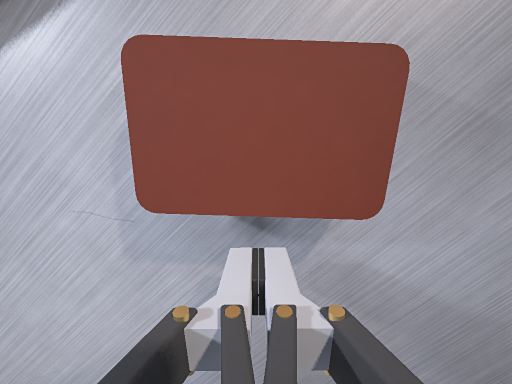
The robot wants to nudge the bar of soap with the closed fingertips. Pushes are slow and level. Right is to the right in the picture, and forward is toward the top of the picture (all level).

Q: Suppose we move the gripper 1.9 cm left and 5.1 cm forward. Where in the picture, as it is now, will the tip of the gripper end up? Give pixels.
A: (208, 149)

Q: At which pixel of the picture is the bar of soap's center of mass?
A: (262, 133)

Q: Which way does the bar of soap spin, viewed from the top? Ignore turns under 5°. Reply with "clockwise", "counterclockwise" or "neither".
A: clockwise

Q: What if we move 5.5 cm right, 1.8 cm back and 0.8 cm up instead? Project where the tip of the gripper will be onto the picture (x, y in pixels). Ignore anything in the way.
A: (386, 311)

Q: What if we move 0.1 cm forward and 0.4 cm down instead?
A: (258, 256)

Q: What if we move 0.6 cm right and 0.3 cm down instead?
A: (271, 260)

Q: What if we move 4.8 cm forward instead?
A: (258, 156)

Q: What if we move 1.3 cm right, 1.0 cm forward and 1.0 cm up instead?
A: (291, 257)

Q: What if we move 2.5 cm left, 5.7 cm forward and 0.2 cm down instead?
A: (192, 131)
